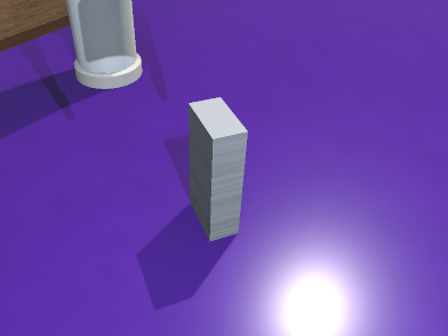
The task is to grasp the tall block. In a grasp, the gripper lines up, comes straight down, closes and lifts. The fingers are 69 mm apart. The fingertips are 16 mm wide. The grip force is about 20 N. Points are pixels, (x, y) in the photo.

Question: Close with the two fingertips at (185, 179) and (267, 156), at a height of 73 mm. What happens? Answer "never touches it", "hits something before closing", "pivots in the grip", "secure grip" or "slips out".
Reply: secure grip
